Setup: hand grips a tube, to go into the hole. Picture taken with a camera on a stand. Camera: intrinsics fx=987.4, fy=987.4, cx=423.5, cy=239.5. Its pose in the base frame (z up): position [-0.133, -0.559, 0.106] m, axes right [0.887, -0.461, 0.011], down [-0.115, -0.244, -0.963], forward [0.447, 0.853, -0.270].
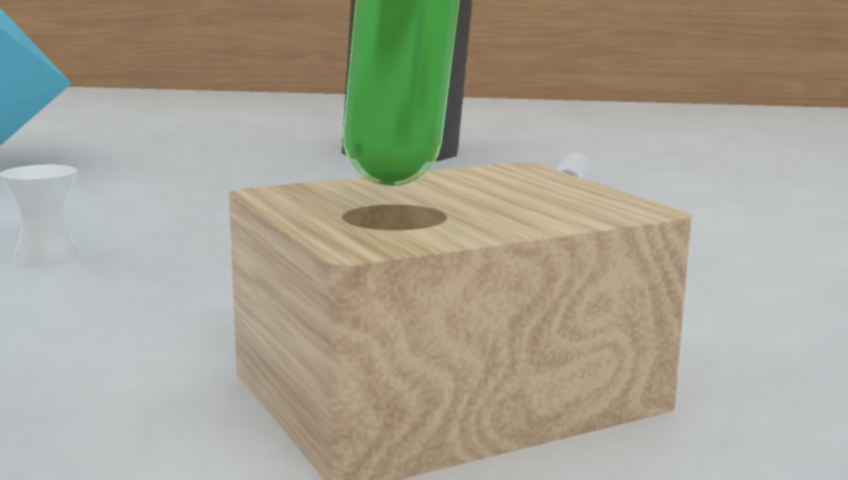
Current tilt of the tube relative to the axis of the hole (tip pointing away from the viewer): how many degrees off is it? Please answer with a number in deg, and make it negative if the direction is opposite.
1
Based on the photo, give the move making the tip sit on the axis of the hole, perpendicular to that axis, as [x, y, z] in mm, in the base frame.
[1.3, -1.3, 0.0]
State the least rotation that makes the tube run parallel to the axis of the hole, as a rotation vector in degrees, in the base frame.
[-4, -5, 0]
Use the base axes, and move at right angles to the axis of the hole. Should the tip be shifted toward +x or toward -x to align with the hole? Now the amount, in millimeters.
+x, 1.3 mm
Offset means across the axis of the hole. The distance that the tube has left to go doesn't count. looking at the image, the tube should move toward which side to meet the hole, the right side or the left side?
the right side
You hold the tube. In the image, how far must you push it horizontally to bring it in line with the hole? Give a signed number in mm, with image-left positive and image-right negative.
-1.8 mm
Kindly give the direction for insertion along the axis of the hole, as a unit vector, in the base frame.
[0.00, 0.00, -1.00]
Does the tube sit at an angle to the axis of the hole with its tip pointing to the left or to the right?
left
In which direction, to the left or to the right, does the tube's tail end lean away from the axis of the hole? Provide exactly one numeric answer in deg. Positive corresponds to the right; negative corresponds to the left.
6
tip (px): [387, 183]
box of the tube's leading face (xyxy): [377, 181, 396, 186]
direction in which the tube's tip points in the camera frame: [-0.12, 0.95, 0.29]
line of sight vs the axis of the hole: 76 degrees
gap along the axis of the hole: 7.6 mm
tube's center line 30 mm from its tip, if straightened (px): [387, 51]
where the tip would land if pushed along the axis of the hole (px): [387, 216]
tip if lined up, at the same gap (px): [394, 184]
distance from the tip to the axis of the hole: 1.8 mm
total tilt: 6 degrees
